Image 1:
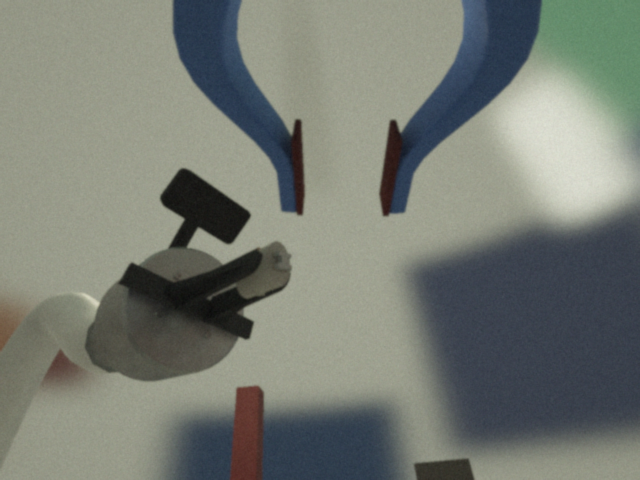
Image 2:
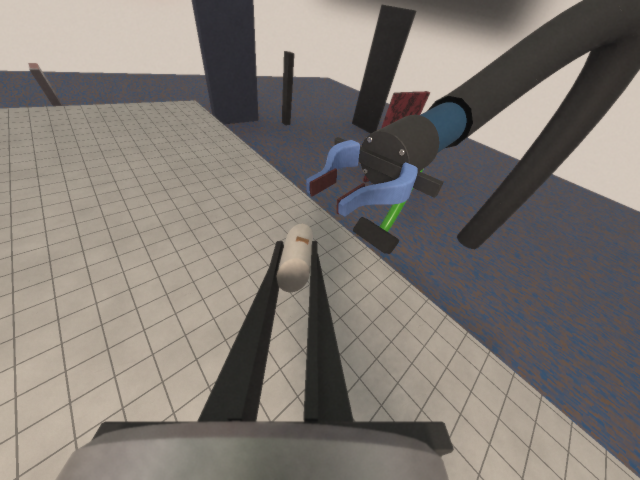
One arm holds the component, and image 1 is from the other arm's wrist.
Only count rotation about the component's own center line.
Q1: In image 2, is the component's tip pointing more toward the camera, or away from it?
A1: away
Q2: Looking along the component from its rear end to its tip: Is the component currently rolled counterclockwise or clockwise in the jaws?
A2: clockwise
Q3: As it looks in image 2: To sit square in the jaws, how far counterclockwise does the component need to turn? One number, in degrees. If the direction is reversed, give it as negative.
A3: 19
